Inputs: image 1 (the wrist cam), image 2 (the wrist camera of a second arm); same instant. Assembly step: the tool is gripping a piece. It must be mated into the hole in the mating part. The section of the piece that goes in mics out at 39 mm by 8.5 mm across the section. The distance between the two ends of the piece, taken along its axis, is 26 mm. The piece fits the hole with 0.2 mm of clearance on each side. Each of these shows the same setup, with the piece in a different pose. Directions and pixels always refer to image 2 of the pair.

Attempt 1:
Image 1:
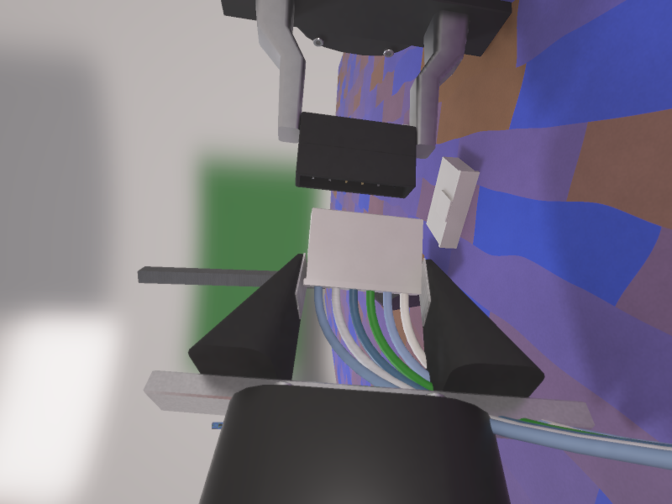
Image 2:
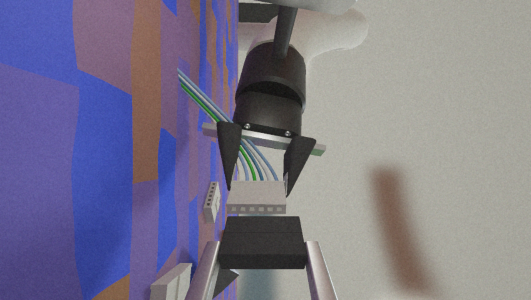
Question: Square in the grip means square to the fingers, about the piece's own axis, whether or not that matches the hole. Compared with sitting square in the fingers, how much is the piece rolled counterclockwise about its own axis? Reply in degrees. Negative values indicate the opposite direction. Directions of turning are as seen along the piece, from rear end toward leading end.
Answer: -11.3
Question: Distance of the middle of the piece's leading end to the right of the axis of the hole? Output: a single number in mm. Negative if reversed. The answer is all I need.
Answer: -4.9
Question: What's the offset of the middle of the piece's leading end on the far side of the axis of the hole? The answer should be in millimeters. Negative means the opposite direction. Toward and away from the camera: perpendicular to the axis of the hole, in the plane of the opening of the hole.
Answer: 0.0
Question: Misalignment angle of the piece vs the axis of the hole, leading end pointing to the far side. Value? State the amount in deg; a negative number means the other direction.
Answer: -3.0
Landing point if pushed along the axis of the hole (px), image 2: x=255, y=222

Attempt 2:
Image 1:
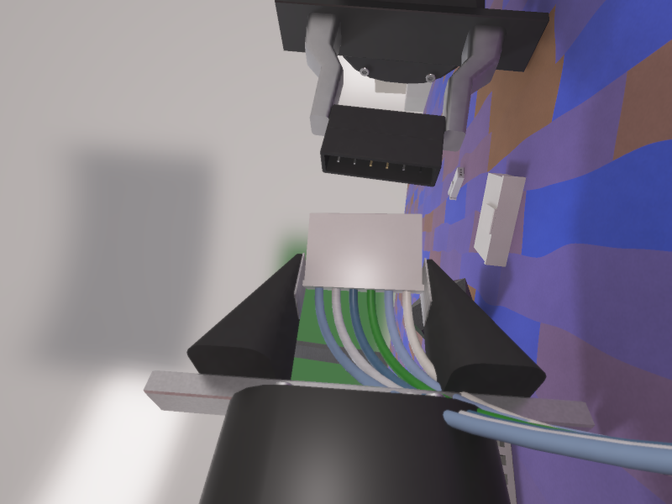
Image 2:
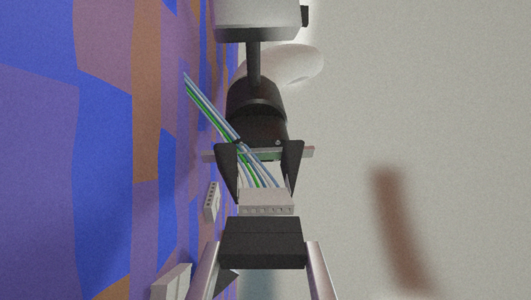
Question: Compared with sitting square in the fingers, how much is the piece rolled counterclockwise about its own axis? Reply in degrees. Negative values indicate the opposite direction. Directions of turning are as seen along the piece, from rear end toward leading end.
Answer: 4.1
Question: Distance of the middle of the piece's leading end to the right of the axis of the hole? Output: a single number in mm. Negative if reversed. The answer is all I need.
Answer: 2.0
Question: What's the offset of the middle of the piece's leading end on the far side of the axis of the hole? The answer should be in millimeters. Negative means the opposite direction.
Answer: 6.4
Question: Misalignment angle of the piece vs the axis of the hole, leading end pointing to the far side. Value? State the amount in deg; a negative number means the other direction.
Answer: -13.0
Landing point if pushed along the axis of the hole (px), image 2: x=266, y=230

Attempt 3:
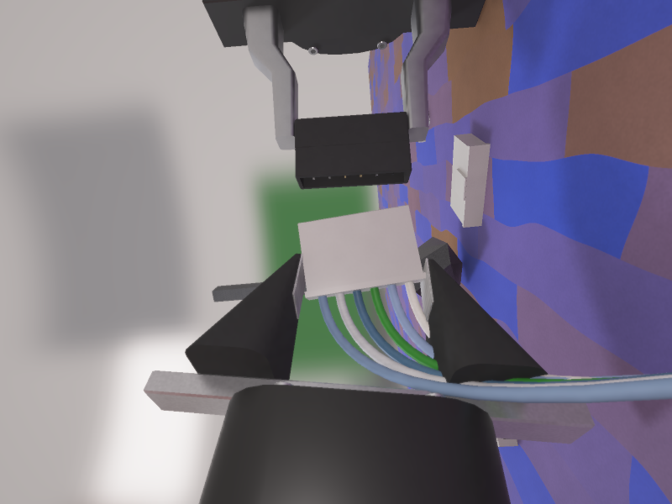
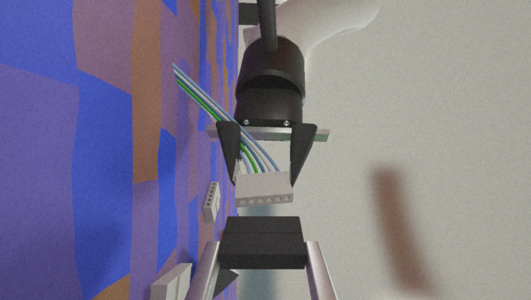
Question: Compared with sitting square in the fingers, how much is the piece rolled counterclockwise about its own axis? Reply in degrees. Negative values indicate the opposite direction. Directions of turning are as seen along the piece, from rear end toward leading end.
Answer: 0.0
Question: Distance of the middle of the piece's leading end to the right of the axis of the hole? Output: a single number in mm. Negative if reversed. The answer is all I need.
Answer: 0.6
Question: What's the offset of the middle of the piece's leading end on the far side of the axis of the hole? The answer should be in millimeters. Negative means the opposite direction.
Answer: -3.1
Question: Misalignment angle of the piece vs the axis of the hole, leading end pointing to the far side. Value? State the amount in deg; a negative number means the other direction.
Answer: -0.4
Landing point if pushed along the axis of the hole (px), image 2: x=264, y=219

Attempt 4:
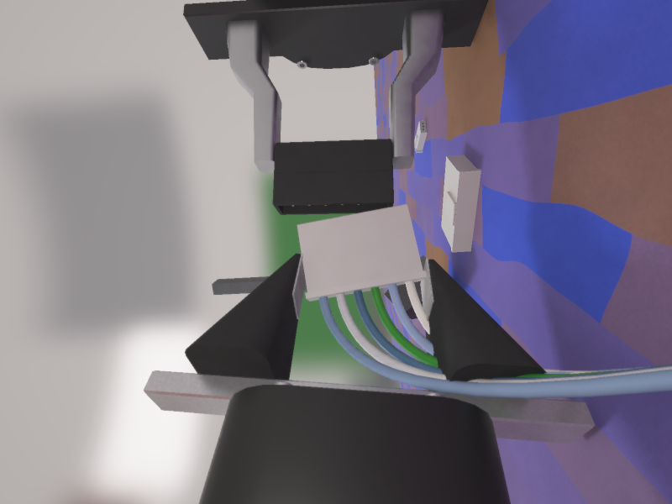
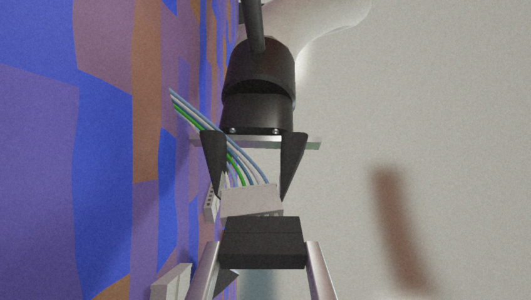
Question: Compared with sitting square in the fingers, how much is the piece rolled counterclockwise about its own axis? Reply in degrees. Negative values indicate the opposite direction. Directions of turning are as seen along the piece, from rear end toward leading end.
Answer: 0.1
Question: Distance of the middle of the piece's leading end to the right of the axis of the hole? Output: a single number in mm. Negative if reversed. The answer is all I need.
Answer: -6.6
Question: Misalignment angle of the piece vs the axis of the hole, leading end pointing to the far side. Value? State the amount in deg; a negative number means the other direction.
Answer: 0.3
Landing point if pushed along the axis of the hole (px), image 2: x=252, y=223
